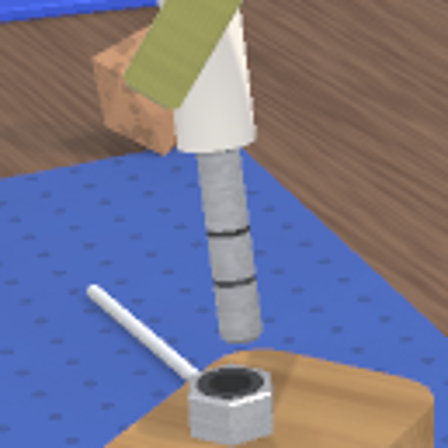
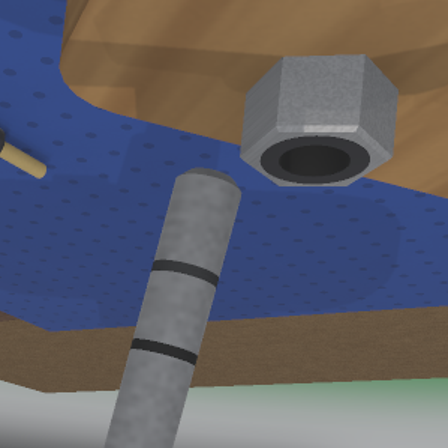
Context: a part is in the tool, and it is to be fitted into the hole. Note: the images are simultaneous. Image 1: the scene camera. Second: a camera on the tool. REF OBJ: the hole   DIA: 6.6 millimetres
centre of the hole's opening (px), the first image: (229, 383)
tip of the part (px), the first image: (242, 340)
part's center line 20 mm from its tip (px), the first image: (225, 209)
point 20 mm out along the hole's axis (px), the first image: (222, 258)
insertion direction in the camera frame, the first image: [0.05, 0.89, 0.44]
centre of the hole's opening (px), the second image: (314, 161)
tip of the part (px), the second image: (211, 177)
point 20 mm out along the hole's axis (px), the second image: (294, 371)
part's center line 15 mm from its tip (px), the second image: (169, 332)
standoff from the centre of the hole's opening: 2.4 mm
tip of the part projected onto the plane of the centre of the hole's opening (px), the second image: (213, 152)
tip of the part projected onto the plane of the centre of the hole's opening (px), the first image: (243, 354)
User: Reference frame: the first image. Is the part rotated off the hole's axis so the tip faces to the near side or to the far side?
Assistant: near side
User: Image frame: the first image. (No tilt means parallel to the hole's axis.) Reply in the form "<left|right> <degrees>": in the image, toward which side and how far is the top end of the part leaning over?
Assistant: left 4
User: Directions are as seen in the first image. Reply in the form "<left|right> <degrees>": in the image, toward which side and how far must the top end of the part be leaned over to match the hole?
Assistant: right 4
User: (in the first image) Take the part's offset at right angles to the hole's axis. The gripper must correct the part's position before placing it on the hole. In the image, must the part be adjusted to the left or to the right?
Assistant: To the left
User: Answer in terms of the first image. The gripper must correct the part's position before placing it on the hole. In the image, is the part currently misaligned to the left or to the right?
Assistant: To the right
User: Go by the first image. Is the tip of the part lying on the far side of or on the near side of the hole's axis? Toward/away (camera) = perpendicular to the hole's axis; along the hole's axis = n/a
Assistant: far side
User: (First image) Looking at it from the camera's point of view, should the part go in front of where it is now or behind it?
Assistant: front
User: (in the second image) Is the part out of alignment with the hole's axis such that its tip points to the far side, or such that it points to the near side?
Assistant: near side
